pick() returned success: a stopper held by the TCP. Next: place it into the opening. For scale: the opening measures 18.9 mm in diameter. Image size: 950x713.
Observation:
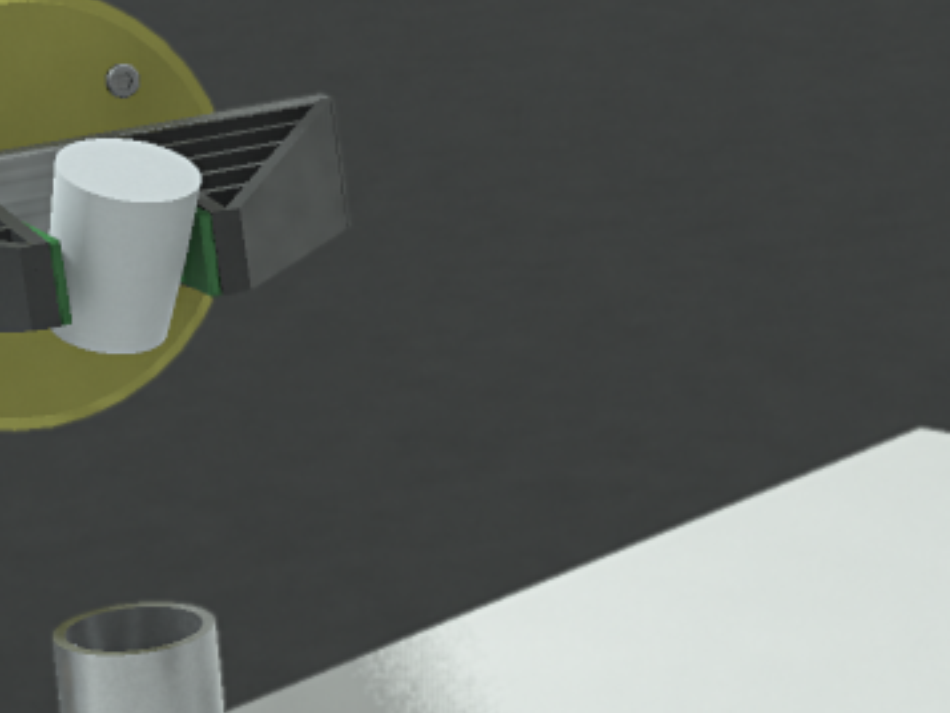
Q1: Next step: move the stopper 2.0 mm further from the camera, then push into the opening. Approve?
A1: Not yet. Swing the stopper's top 12° to the left and 13° further from the camera, pivoting on its bottom. Then make that move, and slide it straight in.
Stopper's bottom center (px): (106, 325)
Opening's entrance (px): (134, 628)
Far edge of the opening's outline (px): (131, 607)
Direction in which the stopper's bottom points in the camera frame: [-0.18, 0.87, 0.47]
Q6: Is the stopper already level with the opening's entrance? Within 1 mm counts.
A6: No
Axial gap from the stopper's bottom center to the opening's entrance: 43.1 mm
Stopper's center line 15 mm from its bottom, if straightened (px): (95, 215)
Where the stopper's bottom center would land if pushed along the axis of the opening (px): (137, 632)
